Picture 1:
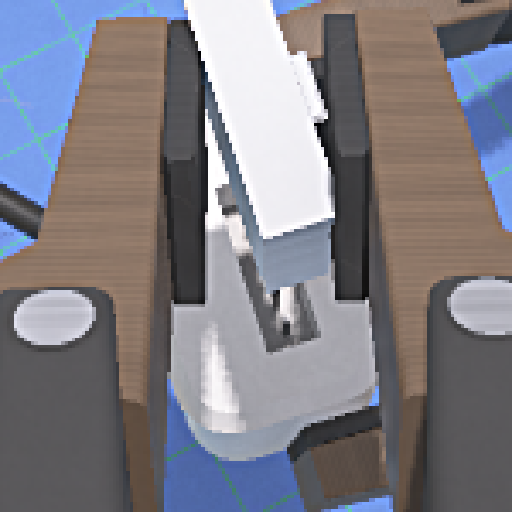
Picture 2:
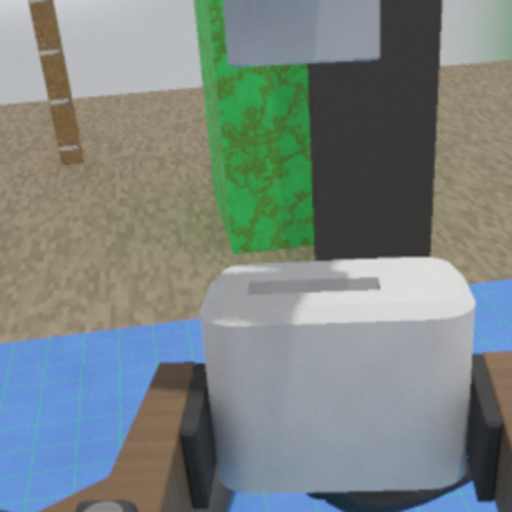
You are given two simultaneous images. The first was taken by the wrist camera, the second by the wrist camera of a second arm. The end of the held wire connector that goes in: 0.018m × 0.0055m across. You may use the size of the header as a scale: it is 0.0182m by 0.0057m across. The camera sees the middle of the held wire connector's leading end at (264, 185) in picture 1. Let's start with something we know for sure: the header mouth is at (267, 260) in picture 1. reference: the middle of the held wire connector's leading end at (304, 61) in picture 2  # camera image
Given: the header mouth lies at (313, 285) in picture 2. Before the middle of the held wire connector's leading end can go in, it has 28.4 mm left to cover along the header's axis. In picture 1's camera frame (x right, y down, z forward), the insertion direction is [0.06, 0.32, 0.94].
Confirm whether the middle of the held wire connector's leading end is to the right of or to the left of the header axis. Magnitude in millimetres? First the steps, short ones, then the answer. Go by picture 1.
Leading end at (264, 185), header at (267, 260)
Gap along the axis ≈ 28.4 mm
Pushed straight in, it lands at (266, 260)
Its miss has a component of 0.2 px to the left
Scale that way ≈ 9.79 px/mm
Offset = 0.2 / 9.79 = 0.0 mm
Answer: 0.0 mm
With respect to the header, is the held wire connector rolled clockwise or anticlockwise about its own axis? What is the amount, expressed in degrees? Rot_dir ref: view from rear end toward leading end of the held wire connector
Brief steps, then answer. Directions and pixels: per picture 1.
Across its leading end, its midline runs from (233, 195) to (294, 175)
Matched to the header, that would run from (233, 195) to (294, 175)
So it's rolled about 0°
Answer: 0°
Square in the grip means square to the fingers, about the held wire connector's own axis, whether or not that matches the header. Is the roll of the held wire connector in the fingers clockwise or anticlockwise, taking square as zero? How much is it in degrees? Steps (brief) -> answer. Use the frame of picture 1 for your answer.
Across its leading end, its midline runs from (233, 195) to (294, 175)
Square in the fingers, that would run from (231, 186) to (296, 184)
So it's rolled about 16° anticlockwise
Answer: Anticlockwise, 16°
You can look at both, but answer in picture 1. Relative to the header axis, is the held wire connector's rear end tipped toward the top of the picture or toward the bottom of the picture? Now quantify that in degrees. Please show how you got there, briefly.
Leading end at (264, 185)
20 mm back along its center line: (261, 111)
If it were straight, that would be at (261, 111)
The difference has a component of 0.2 px toward the top of the picture
At about 12.99 px/mm, that's 0.2 / 12.99 = 0.0 mm
Its rear end leans asin(0.0 / 20) = 0° that way
Answer: 0°
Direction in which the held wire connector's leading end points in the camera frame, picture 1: [0.06, 0.32, 0.94]
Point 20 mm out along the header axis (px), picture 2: (307, 134)
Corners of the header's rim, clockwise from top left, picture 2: (250, 281), (378, 276), (381, 290), (246, 295)
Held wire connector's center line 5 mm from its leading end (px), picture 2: (302, 15)
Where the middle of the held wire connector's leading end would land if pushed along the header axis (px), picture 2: (313, 285)
